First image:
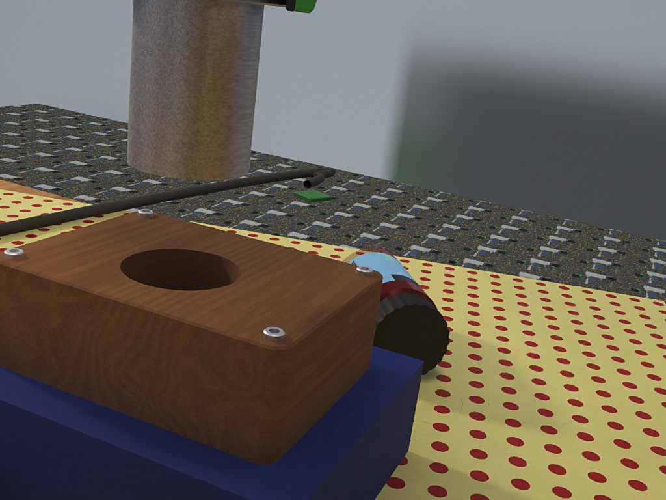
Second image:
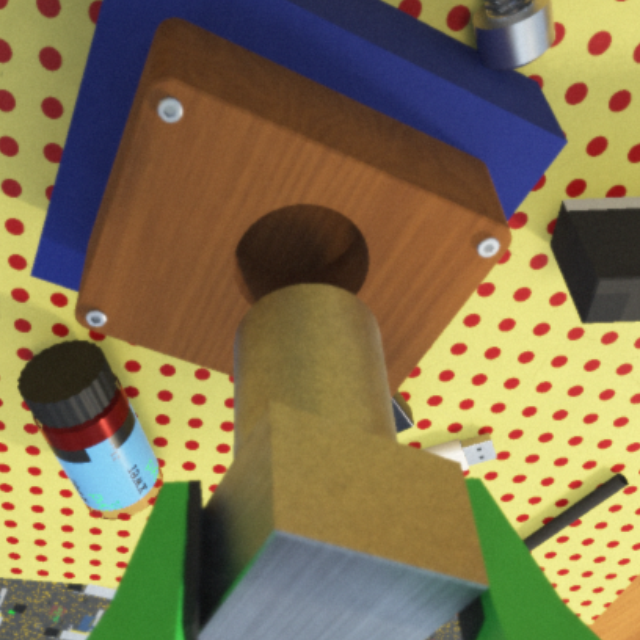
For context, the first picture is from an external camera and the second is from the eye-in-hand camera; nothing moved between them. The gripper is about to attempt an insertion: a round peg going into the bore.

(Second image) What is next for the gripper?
It's lined up and straight, so guide it straight in.
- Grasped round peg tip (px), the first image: (188, 165)
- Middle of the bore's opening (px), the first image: (181, 268)
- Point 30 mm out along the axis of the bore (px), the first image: (188, 161)
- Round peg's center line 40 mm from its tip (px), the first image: (199, 7)
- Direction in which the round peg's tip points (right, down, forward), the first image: [-0.12, 0.94, 0.31]
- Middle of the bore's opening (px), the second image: (300, 266)
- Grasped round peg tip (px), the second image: (306, 345)
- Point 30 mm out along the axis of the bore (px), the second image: (307, 348)
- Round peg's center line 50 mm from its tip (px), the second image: (321, 526)
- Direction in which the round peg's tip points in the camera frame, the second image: [-0.01, -0.79, 0.62]
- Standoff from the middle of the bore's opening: 29 mm
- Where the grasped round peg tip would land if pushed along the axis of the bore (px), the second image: (300, 266)
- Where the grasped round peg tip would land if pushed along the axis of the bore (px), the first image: (181, 268)
